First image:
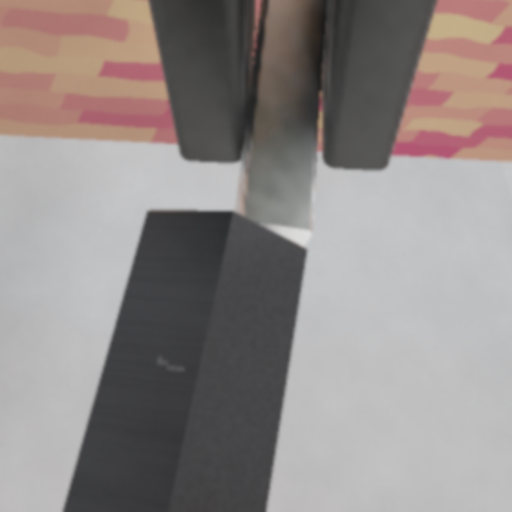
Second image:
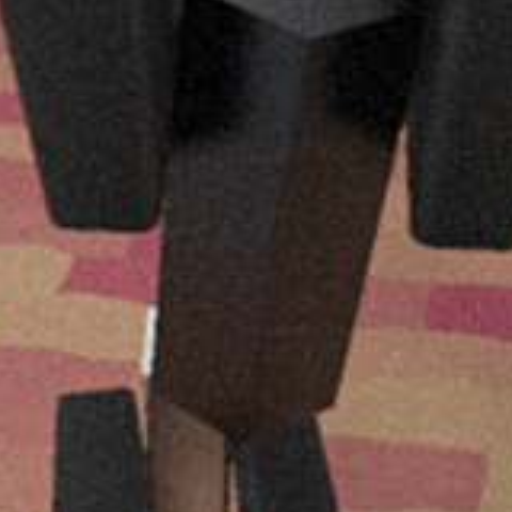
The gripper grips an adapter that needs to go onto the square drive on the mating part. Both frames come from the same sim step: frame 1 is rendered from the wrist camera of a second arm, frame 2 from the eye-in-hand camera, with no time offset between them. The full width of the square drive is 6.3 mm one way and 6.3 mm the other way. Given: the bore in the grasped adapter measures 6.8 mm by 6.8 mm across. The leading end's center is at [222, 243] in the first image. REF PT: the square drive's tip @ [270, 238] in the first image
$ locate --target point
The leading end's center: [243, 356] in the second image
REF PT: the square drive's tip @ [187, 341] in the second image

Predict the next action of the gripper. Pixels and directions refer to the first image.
Swing the adapter's tail end 5° right, pivoting on its leading end. Roll it 31° clockwise, as seen from its tail end. Shift the adapter 4.0 mm right and 3.2 mm away from the camera. Then slide it straight on.
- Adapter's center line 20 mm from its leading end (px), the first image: [164, 508]
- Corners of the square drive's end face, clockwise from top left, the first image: [239, 219], [313, 231], [298, 256], [230, 245]
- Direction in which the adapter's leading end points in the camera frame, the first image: [0.21, -0.82, 0.54]
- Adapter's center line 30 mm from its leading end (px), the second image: [293, 46]
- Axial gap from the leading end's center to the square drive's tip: 2.2 mm
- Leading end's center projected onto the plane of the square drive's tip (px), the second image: [243, 375]
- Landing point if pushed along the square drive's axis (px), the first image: [225, 218]
